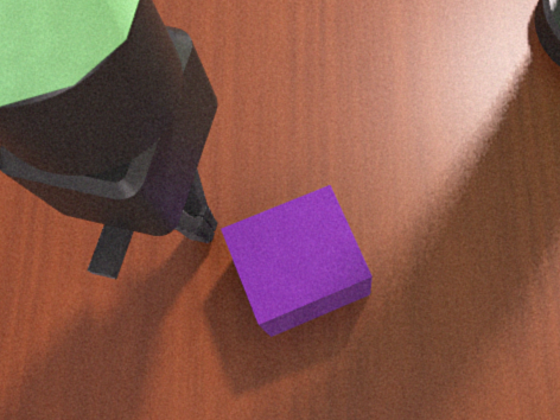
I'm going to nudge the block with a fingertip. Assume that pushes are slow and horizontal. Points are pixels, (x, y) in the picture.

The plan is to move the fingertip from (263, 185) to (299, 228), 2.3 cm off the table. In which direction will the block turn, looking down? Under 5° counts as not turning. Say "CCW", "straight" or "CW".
CW
